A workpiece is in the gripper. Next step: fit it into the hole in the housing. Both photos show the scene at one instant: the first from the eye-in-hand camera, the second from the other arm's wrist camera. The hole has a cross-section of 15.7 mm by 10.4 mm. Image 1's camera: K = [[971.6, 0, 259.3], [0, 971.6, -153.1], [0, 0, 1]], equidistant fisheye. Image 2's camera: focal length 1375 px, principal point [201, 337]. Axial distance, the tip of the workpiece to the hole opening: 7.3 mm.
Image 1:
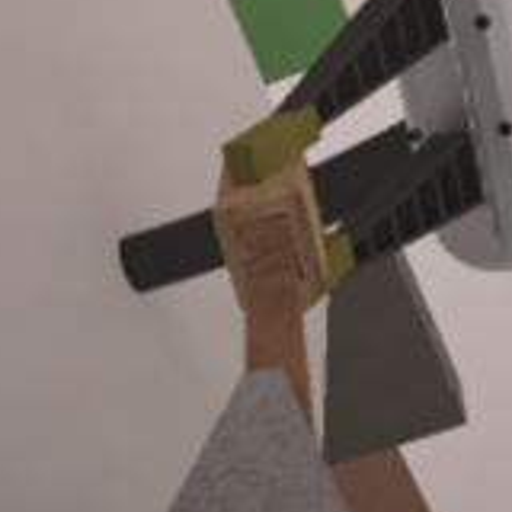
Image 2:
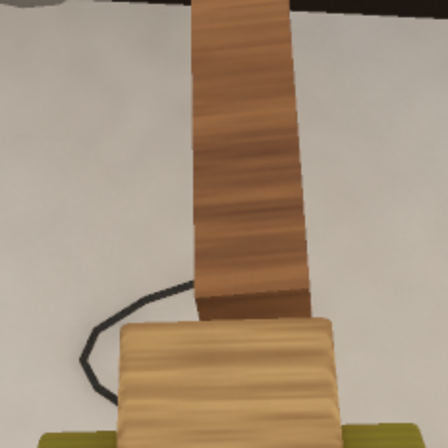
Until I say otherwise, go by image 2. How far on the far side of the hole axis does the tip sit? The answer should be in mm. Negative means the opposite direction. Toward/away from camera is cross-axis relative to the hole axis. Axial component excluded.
-1

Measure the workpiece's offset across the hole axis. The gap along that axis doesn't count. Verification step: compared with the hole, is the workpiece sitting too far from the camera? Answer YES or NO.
NO

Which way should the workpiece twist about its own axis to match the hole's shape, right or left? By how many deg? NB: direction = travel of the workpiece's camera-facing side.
right, 5°

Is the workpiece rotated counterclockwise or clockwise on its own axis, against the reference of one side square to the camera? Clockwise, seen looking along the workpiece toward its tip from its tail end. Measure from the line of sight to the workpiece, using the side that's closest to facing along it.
clockwise

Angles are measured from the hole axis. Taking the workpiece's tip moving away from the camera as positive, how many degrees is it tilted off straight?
2°

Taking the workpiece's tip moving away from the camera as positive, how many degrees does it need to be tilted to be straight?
-2°

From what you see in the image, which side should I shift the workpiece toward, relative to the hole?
The left

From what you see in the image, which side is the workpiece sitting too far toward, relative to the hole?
The right
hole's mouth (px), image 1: [270, 253]
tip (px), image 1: [272, 251]
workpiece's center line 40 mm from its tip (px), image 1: [277, 345]
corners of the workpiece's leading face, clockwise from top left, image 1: [245, 223], [288, 216], [298, 278], [256, 284]
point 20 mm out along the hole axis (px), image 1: [269, 295]
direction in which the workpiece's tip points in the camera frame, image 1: [-0.01, 0.01, 1.00]
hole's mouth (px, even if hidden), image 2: [227, 368]
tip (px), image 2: [254, 313]
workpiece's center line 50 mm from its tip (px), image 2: [242, 34]
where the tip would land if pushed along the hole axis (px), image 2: [256, 361]
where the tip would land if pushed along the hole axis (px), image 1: [272, 237]
